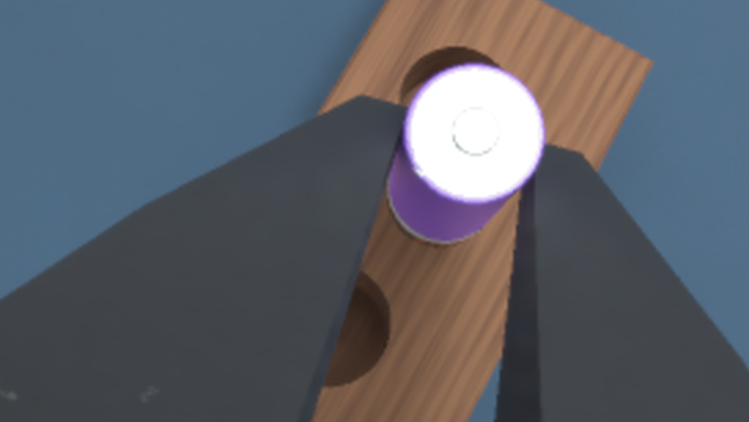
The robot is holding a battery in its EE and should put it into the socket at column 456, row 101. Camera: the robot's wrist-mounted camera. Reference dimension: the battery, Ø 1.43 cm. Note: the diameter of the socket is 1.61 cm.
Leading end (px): (440, 193)
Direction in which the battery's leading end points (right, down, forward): [-0.16, 0.27, 0.95]
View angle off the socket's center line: 16 degrees
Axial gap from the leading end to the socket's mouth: 8 mm
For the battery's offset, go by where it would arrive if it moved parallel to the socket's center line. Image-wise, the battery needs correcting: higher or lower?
Higher
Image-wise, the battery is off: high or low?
Low
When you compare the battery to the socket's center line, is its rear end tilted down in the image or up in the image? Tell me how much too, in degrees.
Down, 5 degrees
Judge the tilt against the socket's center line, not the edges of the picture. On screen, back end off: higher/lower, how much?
Lower, 5°
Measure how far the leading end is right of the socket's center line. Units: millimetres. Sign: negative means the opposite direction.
-2
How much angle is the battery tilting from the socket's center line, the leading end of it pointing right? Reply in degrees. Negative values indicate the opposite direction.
0
